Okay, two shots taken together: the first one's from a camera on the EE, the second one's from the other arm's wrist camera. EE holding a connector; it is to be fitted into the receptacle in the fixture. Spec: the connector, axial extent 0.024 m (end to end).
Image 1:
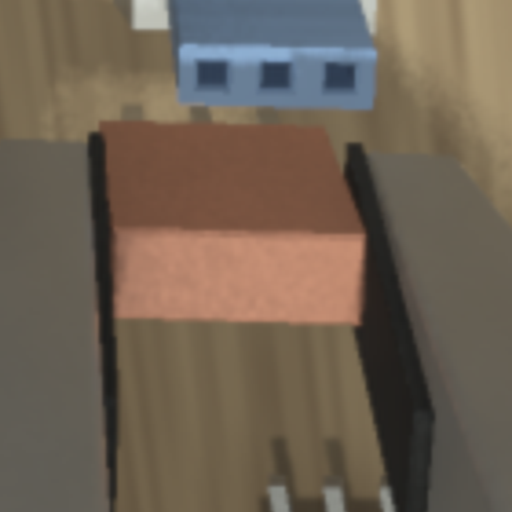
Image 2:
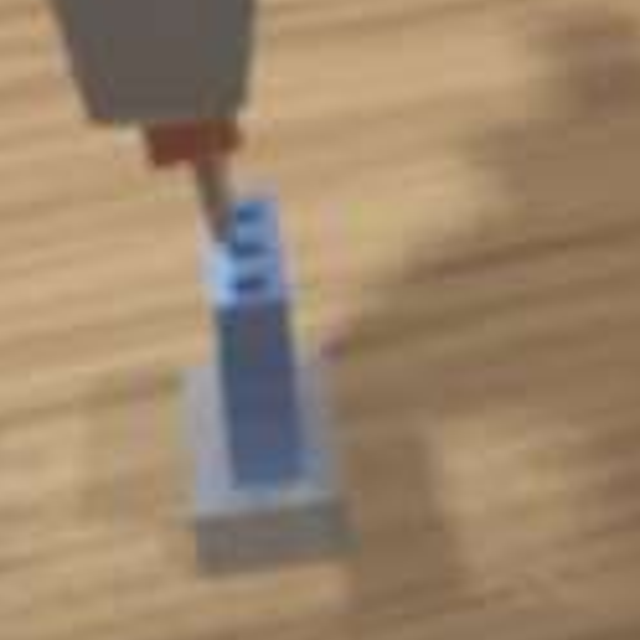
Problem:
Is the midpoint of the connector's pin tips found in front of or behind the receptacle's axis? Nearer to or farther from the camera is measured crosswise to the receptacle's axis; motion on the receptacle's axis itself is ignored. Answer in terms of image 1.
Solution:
In front
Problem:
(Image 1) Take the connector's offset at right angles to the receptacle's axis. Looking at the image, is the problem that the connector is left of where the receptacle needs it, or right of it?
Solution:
It's left of it.
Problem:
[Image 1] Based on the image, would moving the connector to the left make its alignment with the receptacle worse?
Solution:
Yes
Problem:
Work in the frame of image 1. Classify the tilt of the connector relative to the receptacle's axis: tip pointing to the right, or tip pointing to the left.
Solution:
Left
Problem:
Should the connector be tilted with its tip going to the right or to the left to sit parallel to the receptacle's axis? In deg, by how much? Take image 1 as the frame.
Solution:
Right, 3°
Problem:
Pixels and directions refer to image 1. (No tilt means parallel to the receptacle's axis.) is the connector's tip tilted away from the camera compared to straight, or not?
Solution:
yes
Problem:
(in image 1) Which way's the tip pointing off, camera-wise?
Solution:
Away from the camera.
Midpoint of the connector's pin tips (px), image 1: (198,115)
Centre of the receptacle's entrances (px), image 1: (276,77)
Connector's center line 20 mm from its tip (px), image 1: (231,249)
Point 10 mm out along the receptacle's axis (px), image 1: (292,153)
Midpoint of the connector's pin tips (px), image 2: (222,204)
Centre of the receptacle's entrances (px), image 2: (244,246)
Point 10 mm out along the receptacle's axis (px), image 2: (233,125)
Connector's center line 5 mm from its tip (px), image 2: (204,141)
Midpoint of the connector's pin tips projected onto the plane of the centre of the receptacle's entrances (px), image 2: (231,297)
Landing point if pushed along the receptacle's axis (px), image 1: (191,59)
